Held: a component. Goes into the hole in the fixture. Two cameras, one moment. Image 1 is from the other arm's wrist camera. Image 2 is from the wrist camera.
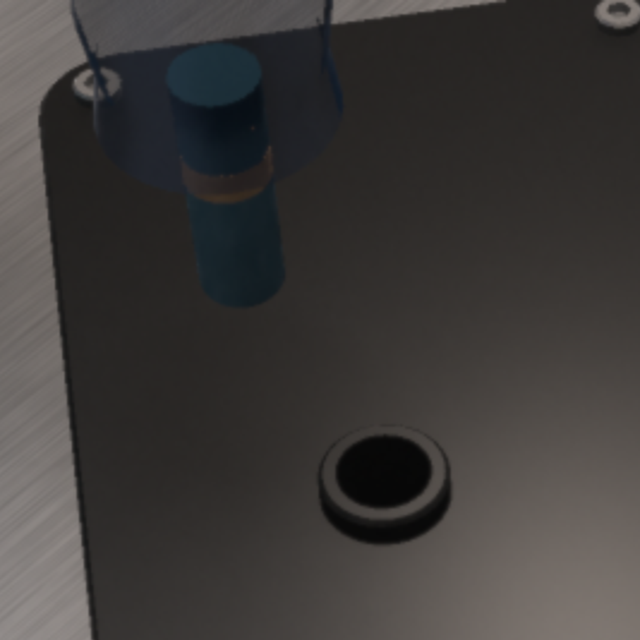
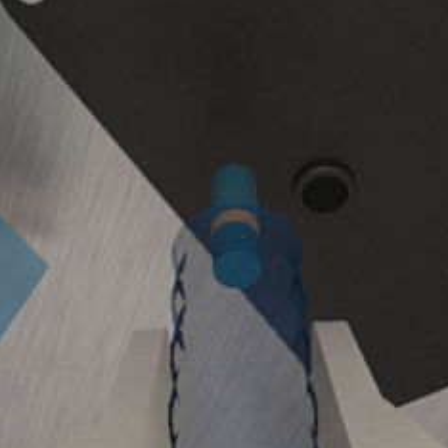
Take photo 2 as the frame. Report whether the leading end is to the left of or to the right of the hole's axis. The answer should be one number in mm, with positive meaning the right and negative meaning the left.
-13.5

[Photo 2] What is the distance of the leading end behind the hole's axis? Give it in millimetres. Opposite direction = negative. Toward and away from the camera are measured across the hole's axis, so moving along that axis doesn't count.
-9.5

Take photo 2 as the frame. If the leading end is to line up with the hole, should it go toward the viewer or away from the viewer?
away
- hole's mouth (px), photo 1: [383, 471]
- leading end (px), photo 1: [242, 278]
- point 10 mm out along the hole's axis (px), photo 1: [376, 380]
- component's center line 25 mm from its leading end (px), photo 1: [204, 7]
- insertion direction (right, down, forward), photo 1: [0.02, 0.58, 0.81]
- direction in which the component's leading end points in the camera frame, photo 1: [0.02, 0.58, 0.81]
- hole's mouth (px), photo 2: [324, 194]
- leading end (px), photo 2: [233, 182]
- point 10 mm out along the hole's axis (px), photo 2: [330, 235]
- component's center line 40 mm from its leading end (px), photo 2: [241, 385]
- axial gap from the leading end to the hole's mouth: 7.5 mm
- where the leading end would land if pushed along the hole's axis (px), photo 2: [232, 152]
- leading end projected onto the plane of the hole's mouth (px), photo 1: [253, 347]
